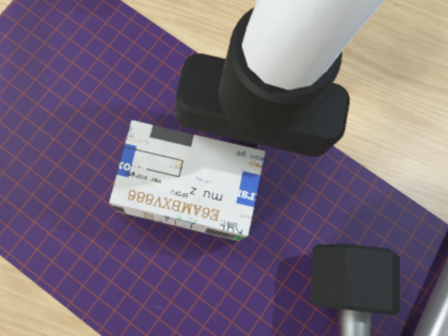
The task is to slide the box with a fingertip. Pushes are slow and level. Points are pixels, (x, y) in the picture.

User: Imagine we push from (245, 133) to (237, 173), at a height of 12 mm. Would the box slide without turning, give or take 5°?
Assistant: No.
